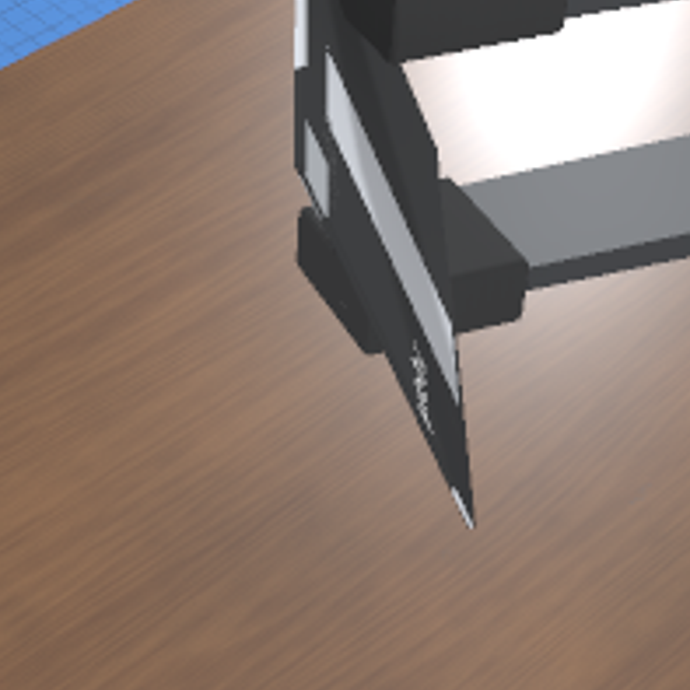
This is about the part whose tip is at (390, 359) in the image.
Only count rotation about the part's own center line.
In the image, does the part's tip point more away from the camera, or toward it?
toward
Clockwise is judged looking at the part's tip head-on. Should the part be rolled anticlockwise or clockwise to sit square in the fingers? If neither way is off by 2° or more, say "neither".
clockwise
